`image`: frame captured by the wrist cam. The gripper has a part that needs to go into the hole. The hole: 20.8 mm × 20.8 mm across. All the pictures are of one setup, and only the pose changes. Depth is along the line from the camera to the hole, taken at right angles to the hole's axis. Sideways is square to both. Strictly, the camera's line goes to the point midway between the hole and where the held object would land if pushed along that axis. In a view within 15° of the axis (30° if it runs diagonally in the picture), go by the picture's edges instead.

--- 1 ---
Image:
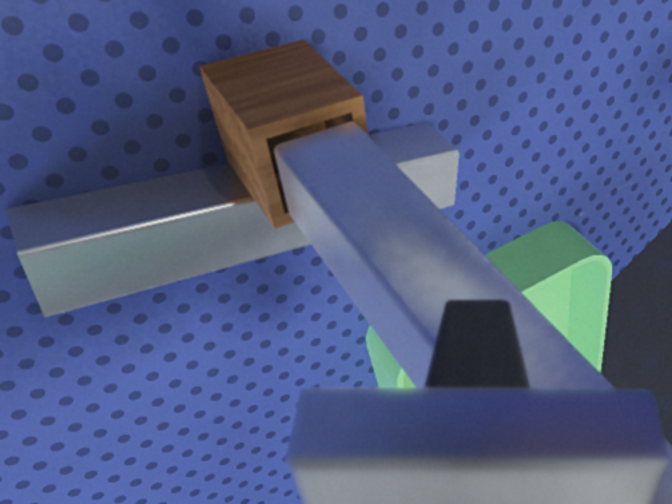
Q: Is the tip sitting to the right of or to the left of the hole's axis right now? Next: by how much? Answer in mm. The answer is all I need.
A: 0 mm
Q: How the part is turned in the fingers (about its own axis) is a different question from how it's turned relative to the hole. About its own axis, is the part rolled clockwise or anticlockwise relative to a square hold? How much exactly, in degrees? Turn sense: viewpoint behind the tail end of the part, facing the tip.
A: 0°
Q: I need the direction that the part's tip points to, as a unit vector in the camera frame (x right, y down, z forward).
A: [-0.54, -0.61, 0.58]
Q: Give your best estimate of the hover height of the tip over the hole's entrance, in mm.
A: 3 mm

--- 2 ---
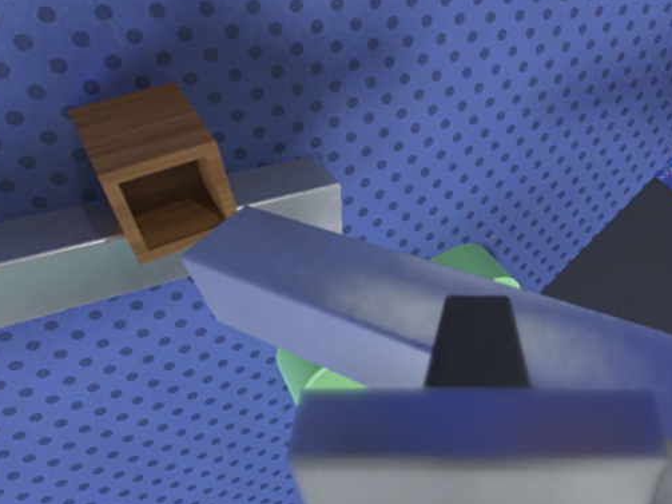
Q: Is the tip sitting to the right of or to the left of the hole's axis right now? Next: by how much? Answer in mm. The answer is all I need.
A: right, 5 mm
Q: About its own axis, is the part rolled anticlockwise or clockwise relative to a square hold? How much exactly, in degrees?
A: anticlockwise, 3°
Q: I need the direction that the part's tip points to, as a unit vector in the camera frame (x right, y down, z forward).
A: [-0.82, -0.28, 0.50]
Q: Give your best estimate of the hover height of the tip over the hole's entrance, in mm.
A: 29 mm

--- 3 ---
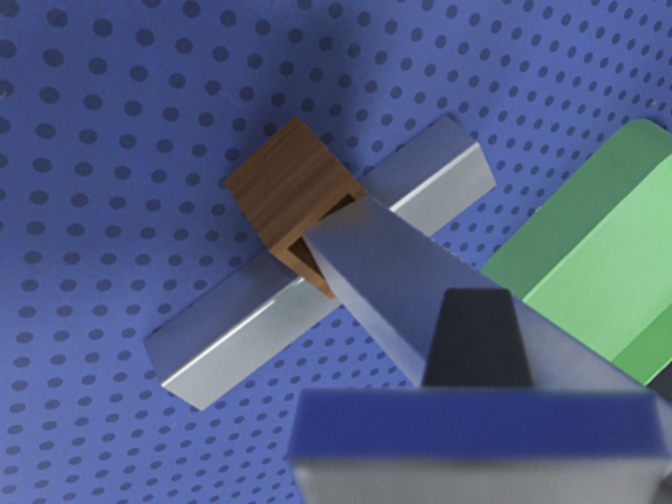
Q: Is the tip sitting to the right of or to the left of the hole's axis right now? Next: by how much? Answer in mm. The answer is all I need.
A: right, 2 mm
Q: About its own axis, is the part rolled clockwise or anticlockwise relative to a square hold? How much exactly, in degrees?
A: anticlockwise, 11°
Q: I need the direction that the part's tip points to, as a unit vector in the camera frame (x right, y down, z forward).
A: [-0.48, -0.38, 0.79]
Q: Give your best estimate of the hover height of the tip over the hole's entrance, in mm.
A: 5 mm

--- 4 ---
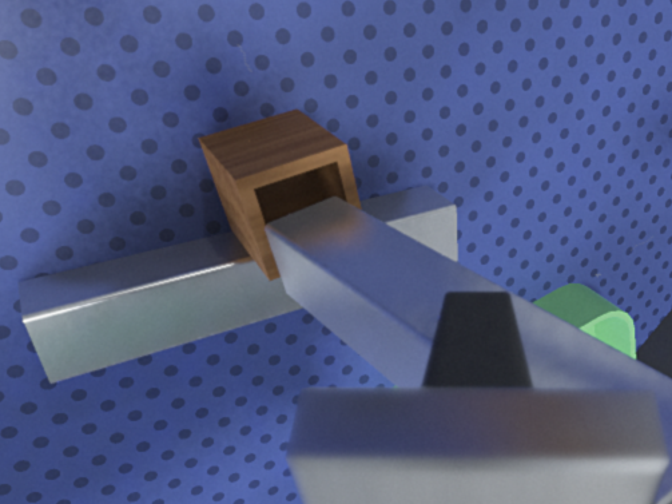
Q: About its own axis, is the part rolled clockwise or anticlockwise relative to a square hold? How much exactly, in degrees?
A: clockwise, 1°
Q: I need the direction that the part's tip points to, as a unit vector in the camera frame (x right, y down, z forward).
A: [-0.61, -0.37, 0.71]
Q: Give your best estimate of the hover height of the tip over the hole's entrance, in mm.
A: 2 mm

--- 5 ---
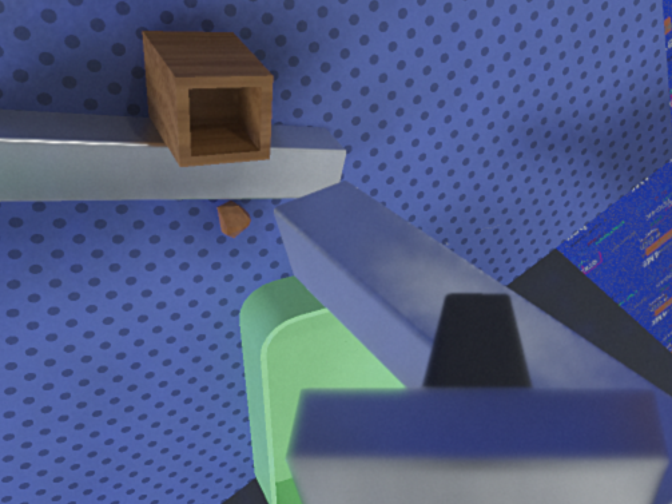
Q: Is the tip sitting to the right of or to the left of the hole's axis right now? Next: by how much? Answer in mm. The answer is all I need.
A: right, 3 mm
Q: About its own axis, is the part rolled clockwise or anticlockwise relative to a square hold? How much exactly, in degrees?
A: 0°
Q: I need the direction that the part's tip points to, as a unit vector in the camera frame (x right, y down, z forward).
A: [-0.57, -0.43, 0.70]
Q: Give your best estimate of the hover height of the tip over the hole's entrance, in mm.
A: 60 mm

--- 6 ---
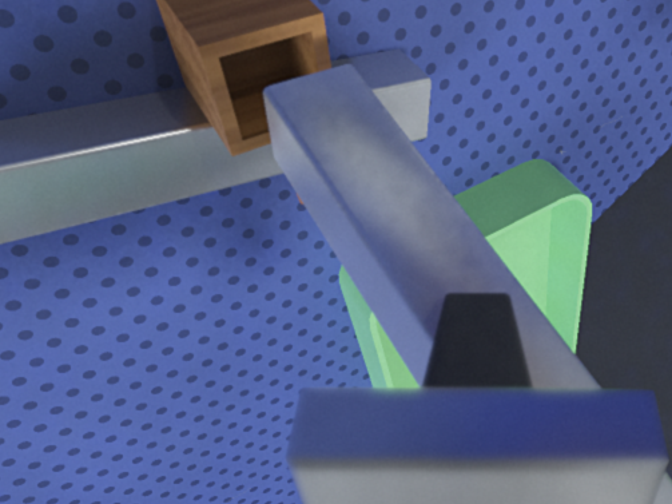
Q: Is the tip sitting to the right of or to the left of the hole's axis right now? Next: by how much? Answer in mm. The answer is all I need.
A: right, 3 mm
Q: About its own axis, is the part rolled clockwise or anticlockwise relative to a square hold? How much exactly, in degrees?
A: 0°
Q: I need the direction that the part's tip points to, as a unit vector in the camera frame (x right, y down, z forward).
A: [-0.53, -0.74, 0.41]
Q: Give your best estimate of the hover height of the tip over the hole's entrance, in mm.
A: 13 mm

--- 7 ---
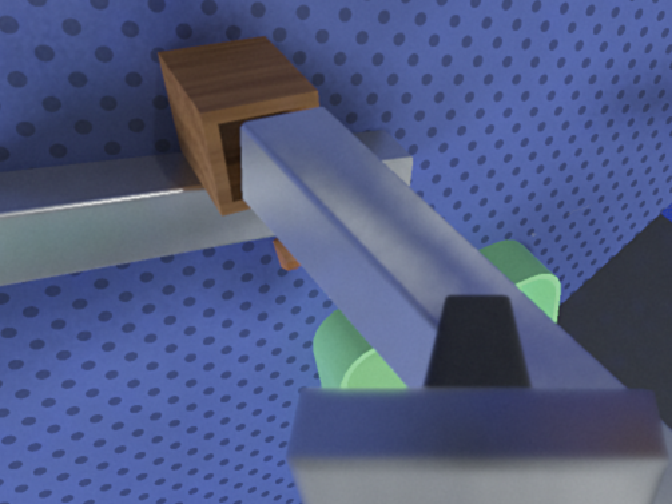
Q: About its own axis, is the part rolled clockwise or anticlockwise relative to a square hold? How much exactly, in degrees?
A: clockwise, 10°
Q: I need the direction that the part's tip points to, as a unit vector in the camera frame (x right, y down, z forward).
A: [-0.64, -0.63, 0.45]
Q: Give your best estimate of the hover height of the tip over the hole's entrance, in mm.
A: 14 mm
